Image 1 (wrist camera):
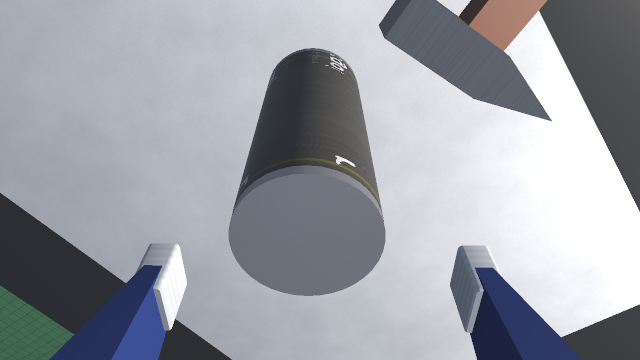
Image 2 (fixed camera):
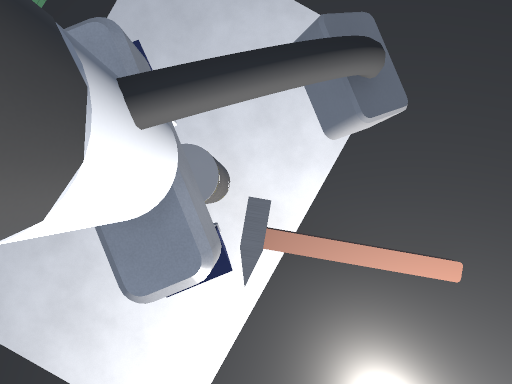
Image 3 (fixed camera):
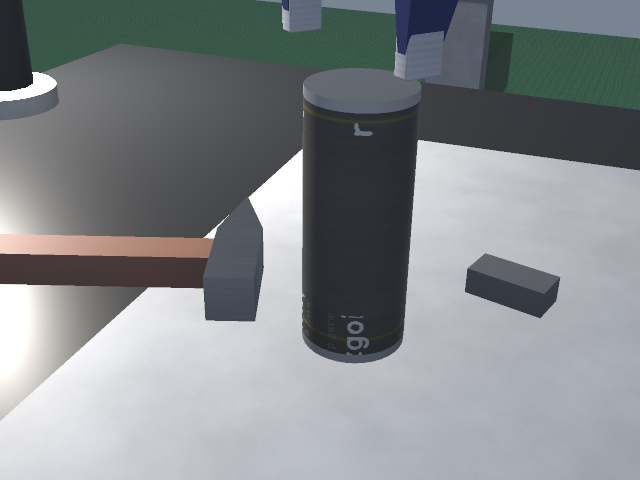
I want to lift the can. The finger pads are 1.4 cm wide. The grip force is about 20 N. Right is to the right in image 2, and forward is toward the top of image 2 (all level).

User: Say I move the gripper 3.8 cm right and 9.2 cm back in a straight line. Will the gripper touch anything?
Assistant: No.
